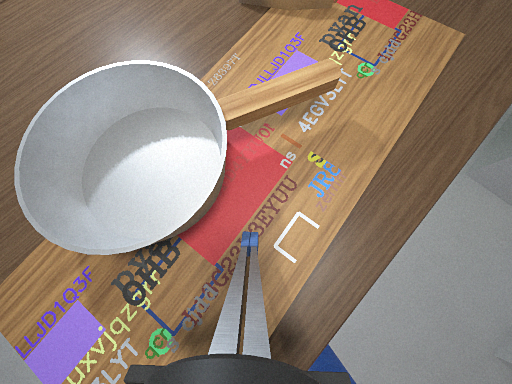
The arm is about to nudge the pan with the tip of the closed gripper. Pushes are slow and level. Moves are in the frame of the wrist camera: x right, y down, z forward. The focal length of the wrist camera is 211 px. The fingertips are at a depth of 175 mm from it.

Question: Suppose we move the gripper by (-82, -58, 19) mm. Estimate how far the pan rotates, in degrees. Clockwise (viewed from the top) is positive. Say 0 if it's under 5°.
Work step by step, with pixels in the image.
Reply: The push goes from (250, 237) to (162, 169).
In the image, it goes mostly left.
The center of mass is at (151, 159).
The push's line passes through the center of mass.
Pushing left, through the center of mass, slides it with almost no turn.
Answer: 0
